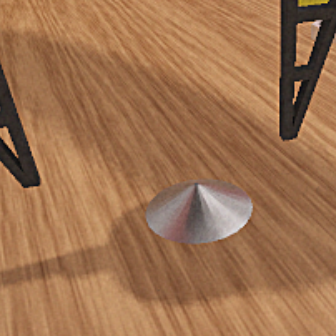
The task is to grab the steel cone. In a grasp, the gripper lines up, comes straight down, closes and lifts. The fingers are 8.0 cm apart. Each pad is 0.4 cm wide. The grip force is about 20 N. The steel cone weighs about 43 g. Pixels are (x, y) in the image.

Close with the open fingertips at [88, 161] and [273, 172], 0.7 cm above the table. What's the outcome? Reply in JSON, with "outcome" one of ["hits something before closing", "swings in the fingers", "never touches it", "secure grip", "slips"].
{"outcome": "never touches it"}
